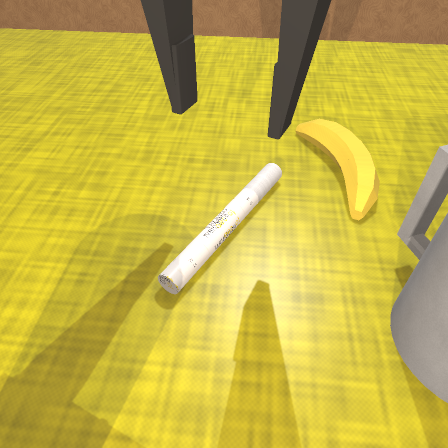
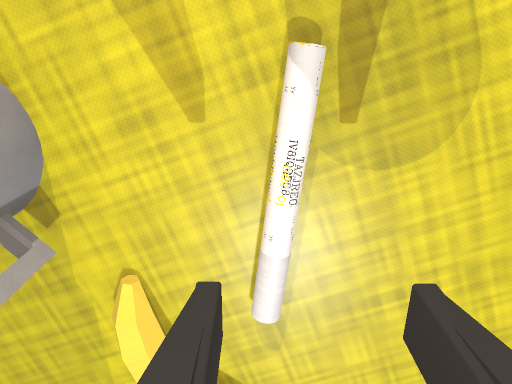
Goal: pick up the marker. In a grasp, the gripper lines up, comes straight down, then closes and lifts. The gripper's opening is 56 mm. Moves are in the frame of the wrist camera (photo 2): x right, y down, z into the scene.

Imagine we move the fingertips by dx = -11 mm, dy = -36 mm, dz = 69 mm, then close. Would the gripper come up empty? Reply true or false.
false

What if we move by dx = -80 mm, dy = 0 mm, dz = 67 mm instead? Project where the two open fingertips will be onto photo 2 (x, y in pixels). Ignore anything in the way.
(72, 265) and (186, 266)

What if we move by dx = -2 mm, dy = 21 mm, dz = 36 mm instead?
(225, 333) and (364, 335)

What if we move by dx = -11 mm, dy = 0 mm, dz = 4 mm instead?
(188, 306) and (365, 307)

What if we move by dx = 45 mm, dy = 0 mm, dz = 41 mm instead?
(340, 278) and (475, 279)

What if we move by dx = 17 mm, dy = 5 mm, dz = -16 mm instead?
(280, 350) and (497, 352)

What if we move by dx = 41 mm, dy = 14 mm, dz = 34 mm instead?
(332, 317) and (472, 319)

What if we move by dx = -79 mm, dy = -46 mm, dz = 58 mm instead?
(63, 169) and (183, 170)
